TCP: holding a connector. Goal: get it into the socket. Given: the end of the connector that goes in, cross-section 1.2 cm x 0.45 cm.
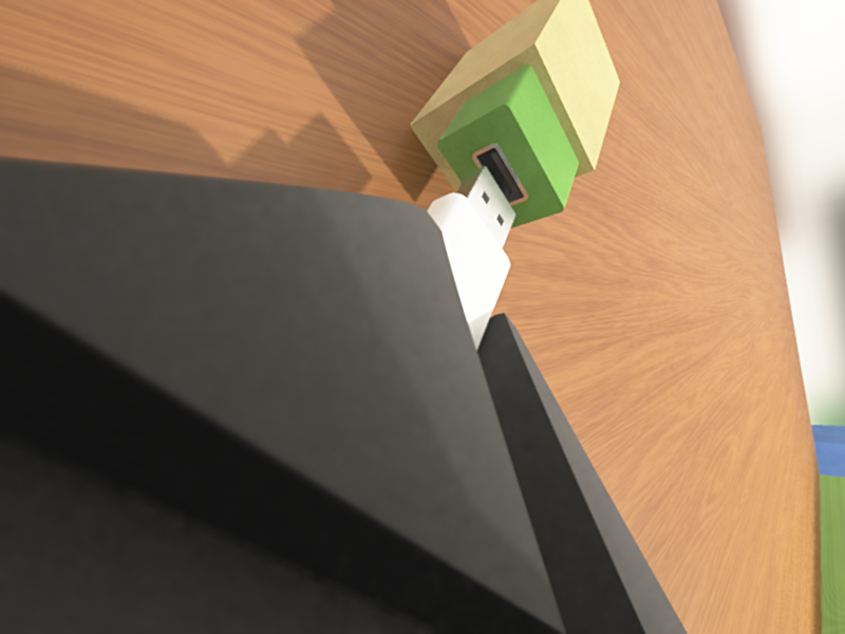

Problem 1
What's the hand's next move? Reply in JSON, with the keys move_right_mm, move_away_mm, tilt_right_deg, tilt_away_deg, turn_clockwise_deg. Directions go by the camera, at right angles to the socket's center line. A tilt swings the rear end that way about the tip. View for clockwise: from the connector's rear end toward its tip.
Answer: {"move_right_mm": 0.0, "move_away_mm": 0.0, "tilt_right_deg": 0, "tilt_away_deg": 0, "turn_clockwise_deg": 0}
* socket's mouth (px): (500, 177)
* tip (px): (492, 194)
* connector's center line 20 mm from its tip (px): (457, 265)
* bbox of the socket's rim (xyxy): [475, 146, 524, 204]
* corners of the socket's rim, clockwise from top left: (475, 156), (495, 146), (524, 197), (505, 204)
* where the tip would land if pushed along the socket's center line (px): (500, 177)
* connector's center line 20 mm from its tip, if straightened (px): (457, 265)
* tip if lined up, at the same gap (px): (492, 194)
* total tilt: 0°
